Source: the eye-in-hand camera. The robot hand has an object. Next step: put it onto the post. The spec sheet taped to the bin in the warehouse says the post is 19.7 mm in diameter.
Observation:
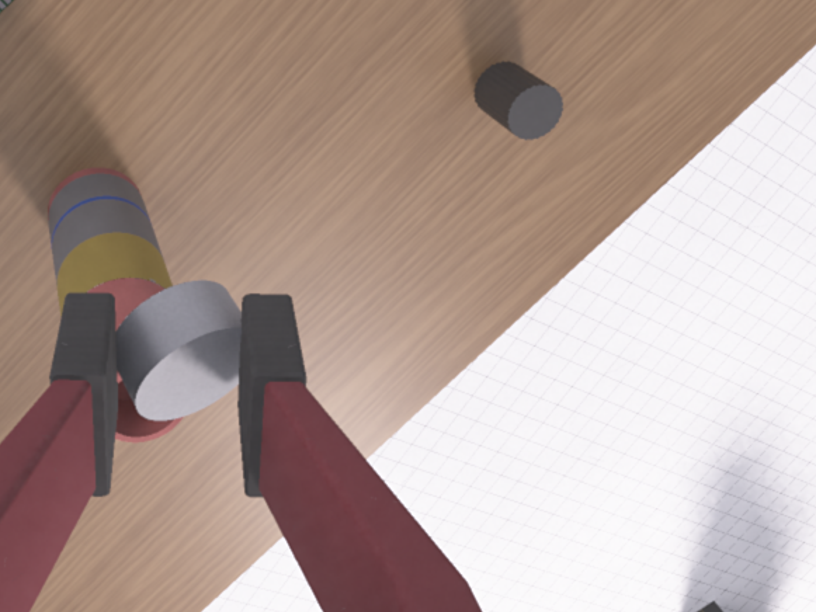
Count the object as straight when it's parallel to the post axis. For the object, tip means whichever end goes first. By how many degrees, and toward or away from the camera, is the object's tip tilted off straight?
21.5 degrees, toward the camera.
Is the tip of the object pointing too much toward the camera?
Yes
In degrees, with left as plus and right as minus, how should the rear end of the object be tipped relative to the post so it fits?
+11.9°
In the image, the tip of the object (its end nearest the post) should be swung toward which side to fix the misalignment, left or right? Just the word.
right
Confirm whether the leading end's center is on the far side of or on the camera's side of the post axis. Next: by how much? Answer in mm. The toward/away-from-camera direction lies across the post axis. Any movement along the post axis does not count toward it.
camera's side, 22.5 mm
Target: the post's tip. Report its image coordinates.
[142, 405]
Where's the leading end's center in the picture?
[170, 326]
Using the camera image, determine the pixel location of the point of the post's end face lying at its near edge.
[131, 368]
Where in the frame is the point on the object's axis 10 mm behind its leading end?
[195, 368]
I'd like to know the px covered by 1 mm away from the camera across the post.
3.8
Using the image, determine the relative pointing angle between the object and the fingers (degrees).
32.5°
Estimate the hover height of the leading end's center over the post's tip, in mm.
7.2 mm
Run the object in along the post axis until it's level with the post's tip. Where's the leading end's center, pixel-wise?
[163, 304]
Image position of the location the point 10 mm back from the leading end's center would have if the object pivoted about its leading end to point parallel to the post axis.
[181, 359]
